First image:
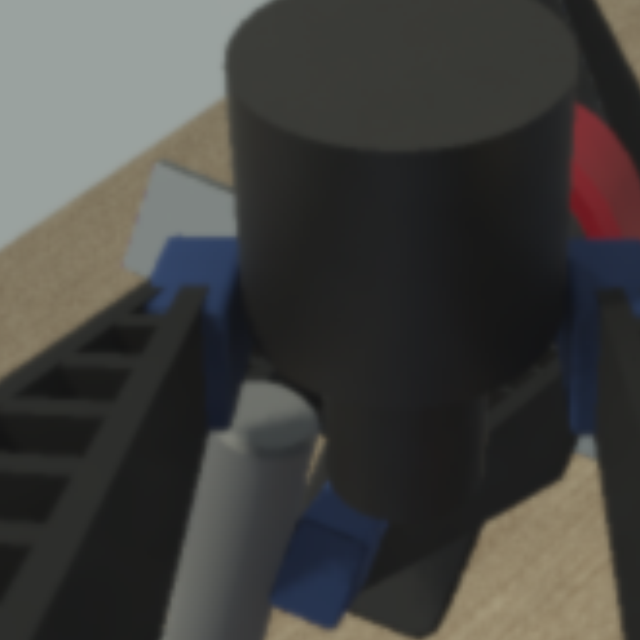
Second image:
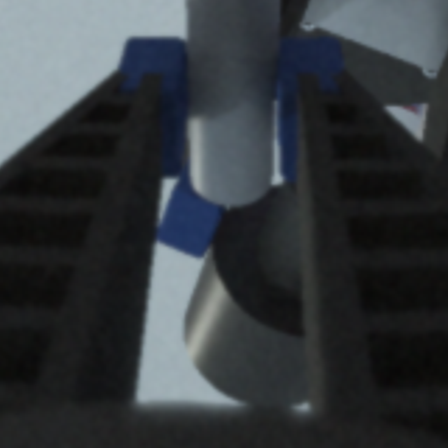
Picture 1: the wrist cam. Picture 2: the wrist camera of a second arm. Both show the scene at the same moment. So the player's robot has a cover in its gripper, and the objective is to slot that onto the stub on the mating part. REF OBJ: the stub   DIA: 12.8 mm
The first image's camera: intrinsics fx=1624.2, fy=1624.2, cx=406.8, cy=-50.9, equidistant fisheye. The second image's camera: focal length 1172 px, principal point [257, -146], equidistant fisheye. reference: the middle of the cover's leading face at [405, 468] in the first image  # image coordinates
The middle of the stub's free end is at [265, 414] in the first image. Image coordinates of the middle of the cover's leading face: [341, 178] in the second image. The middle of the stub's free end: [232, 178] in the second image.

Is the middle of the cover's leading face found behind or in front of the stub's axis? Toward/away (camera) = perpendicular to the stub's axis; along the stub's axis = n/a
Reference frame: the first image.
in front

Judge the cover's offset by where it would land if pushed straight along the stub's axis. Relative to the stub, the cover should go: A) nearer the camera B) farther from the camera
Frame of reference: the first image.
B
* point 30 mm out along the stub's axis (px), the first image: [314, 205]
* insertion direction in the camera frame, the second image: [0.01, -0.84, -0.54]

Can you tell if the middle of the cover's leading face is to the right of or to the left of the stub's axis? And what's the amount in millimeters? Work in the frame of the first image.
16.6 mm right
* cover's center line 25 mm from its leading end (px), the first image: [403, 293]
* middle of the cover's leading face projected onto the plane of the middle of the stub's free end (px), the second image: [343, 168]
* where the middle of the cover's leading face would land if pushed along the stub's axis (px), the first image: [400, 483]

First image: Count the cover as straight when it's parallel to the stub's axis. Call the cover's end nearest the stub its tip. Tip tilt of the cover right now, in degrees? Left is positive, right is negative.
-12.6°

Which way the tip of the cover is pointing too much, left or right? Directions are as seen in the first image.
It points too much to the right.
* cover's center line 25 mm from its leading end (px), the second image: [302, 260]

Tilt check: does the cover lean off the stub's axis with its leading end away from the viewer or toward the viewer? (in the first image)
away
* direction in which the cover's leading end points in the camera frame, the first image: [0.01, 0.89, 0.45]

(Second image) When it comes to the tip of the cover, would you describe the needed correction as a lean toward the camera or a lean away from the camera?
Away

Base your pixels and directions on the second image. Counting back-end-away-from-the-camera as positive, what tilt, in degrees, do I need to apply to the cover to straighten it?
-4.4 degrees

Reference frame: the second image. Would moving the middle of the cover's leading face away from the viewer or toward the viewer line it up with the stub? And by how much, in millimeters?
3.3 mm toward

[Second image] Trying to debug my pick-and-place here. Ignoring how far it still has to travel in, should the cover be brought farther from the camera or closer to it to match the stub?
Closer
